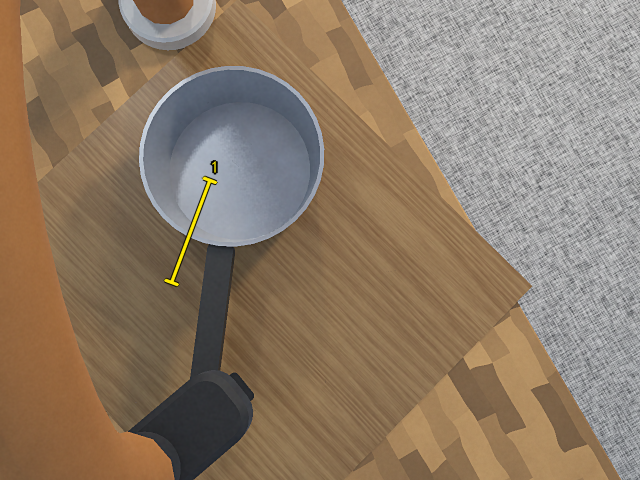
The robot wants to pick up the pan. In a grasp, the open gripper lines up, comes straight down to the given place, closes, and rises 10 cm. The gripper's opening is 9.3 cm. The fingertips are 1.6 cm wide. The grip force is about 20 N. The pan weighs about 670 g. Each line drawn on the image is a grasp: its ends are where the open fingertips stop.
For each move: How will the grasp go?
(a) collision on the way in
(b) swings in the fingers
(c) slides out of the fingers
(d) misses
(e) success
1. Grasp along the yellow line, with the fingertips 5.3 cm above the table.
b
